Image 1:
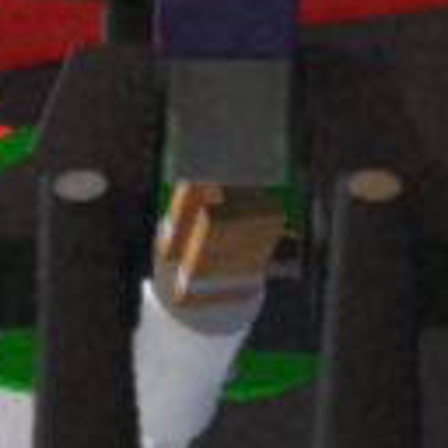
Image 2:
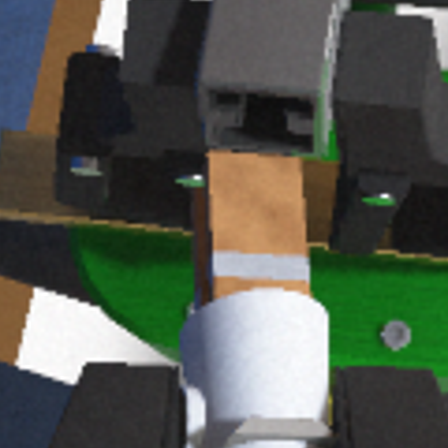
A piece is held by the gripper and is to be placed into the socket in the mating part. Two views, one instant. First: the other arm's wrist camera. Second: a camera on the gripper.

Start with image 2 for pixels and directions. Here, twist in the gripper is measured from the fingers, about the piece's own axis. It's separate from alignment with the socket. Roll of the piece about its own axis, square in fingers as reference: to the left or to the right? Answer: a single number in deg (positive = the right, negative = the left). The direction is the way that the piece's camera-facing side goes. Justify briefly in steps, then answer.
Across its tip, its midline runs from (201, 175) to (286, 181)
Square in the fingers, that would run from (200, 181) to (287, 176)
So it's rolled about 13° to the right
=> 13
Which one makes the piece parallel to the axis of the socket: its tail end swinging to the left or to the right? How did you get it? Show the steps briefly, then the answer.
Tip at (243, 178)
30 mm back along its center line: (259, 427)
If it were straight, that would be at (200, 433)
The difference has a component of 56.1 px to the right
At about 9.55 px/mm, that's 56.1 / 9.55 = 5.9 mm
Its tail end leans asin(5.9 / 30) = 11° that way, so its tip points to the left
=> Left
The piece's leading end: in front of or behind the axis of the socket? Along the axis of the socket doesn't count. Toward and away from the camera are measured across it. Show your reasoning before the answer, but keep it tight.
Image 2: tip at (243, 178), socket at (261, 122)
Image 1: tip at (236, 185), socket at (227, 142)
Let g be the gap along the axis, d the offset away from image 2's camera, and s the offset to the right in image 2
s ≈ -0.9 mm
In image 2 it looks 6.3 mm out along the axis: 0.87 g + 0.5 d = 6.3
In image 1 it looks 5.2 mm out along the axis: 0.68 g + 0.73 d + 0.1 s = 5.2
Solving: g = 6.6 mm, d = 1.1 mm
=> Behind
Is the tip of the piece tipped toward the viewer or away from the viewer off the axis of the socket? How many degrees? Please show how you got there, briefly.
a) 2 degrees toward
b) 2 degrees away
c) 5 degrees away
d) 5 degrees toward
If it were straight, the piece would be seen about 62° from end-on
It's seen about 57° from end-on
Its tail end leans 62 - 57 = 5° toward the viewer, so its tip points away from the viewer
=> c
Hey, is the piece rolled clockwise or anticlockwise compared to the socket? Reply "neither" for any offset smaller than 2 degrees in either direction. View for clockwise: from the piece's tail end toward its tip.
Clockwise
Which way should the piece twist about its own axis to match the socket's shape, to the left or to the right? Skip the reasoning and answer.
Left
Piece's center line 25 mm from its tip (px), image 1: (197, 293)
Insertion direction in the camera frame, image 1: [0.00, -0.69, -0.73]
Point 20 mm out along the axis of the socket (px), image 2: (234, 286)
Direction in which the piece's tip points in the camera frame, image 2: [-0.04, -0.94, 0.35]
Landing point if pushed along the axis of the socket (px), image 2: (252, 126)
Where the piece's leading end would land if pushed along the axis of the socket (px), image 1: (236, 148)
